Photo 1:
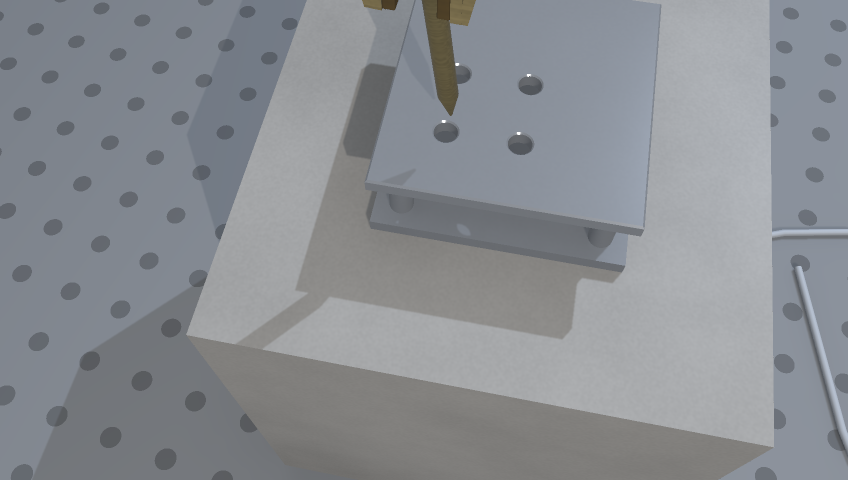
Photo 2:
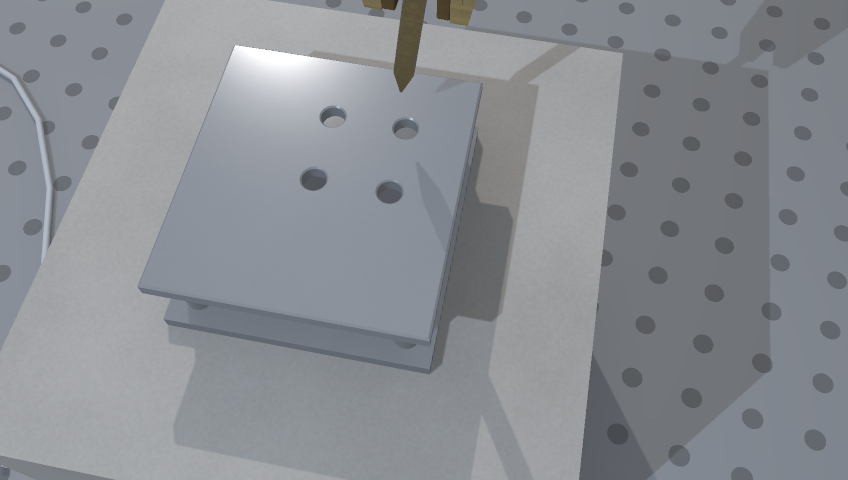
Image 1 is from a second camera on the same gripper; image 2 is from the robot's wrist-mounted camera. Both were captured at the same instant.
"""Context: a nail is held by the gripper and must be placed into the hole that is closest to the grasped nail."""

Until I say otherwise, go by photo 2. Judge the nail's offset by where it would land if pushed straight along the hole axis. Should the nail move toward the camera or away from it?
toward
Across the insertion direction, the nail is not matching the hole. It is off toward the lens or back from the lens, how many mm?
Back from the lens, 2.3 mm.
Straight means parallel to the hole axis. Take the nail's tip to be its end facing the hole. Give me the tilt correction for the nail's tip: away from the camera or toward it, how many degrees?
Toward the camera, 2°
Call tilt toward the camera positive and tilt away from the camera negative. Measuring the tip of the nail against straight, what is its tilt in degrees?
-2°
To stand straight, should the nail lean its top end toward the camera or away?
away
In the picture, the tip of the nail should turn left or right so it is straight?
right
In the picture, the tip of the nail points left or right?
left
